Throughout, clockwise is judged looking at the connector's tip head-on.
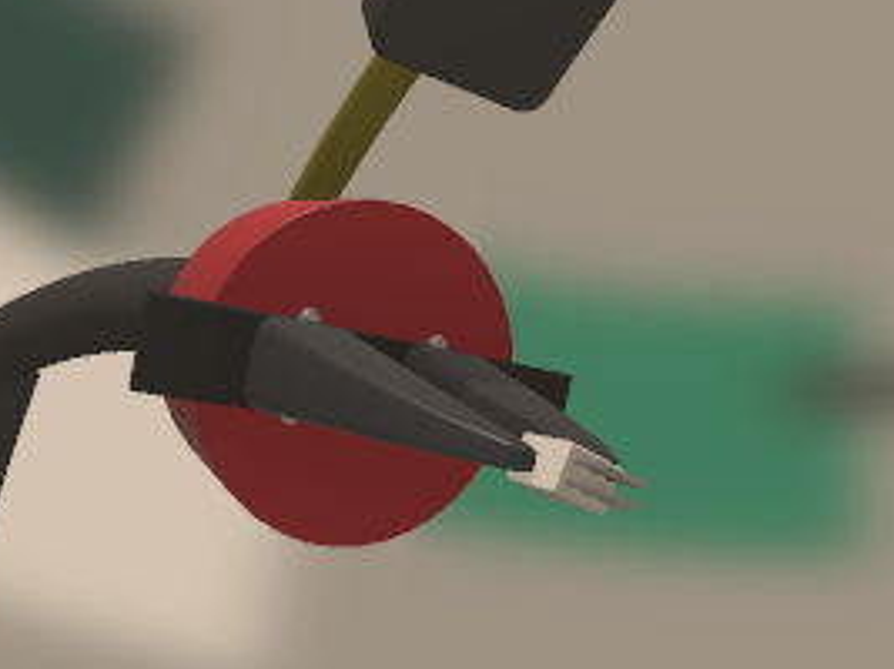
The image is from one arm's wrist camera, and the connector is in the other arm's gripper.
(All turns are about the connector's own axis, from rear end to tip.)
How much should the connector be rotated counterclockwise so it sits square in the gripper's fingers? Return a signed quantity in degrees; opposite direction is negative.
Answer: 16

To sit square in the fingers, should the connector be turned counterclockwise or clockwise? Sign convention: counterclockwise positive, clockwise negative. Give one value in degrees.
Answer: 16
